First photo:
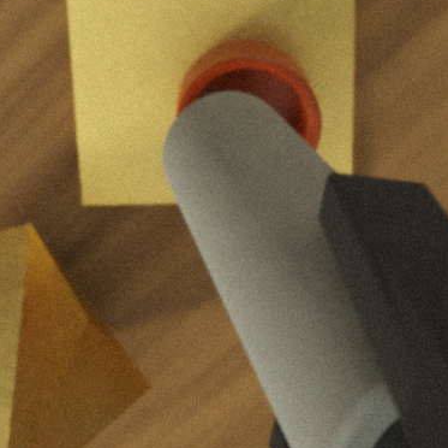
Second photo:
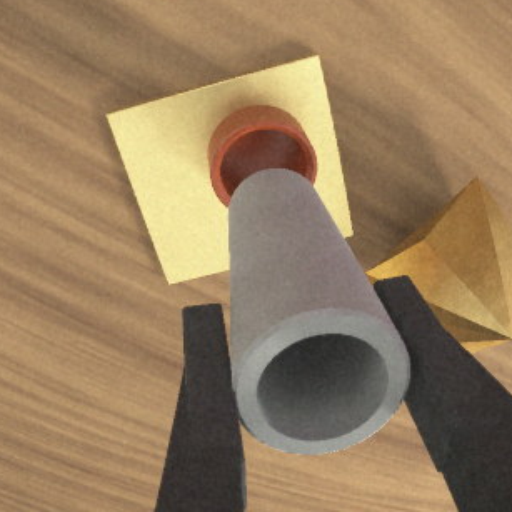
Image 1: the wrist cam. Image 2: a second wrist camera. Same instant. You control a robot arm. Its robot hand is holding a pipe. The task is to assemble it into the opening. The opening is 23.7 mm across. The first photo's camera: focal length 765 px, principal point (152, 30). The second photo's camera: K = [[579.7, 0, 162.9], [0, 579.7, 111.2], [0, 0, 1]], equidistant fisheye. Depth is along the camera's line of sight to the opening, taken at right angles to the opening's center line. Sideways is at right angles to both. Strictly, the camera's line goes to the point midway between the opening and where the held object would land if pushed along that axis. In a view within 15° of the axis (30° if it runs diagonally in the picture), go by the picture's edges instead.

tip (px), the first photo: (225, 153)
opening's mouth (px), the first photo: (248, 127)
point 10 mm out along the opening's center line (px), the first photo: (251, 146)
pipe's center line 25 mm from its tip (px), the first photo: (268, 214)
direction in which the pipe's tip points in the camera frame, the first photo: [-0.17, -0.21, 0.96]
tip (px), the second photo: (275, 213)
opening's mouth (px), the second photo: (264, 172)
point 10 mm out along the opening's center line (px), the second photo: (270, 189)
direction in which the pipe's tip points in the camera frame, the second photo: [0.10, -0.13, 0.99]
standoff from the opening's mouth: 13.8 mm
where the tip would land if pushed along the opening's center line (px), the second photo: (267, 188)
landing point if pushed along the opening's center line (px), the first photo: (223, 125)
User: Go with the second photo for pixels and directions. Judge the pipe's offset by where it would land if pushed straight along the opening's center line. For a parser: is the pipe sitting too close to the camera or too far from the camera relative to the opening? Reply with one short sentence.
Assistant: It is too far from the camera.
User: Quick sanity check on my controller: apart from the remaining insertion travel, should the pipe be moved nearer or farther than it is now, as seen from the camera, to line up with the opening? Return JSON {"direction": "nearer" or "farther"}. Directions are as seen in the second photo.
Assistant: {"direction": "nearer"}
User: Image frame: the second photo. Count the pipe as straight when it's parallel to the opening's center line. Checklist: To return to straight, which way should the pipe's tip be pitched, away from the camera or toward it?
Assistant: The tip should be pitched 13° toward the camera.
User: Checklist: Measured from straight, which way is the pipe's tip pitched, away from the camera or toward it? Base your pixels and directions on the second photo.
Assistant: The tip is pitched 13° away from the camera.
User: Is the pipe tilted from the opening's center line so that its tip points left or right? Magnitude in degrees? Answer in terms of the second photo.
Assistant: 0°
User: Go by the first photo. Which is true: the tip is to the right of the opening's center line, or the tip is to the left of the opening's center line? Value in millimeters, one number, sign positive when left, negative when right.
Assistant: 4.9
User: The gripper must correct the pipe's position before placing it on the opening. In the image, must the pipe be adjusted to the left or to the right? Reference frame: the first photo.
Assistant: To the right
